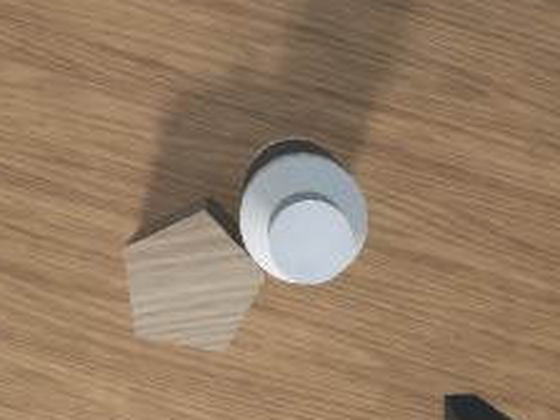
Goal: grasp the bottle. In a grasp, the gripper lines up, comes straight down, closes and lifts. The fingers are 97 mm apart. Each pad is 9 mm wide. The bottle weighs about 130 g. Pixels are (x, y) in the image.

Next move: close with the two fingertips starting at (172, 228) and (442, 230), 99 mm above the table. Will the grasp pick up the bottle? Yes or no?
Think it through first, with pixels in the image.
Way in: clear.
The fingers overlap it by 21 mm from their tips.
Width at the pads: 29 mm
Once gripped, the pads press on it about 30° from head-on.
Weight: about 130 g
Center of mass: (298, 204), 0 mm horizontally from the middle of where it's gripped
The pads can hold that.
Answer: Yes
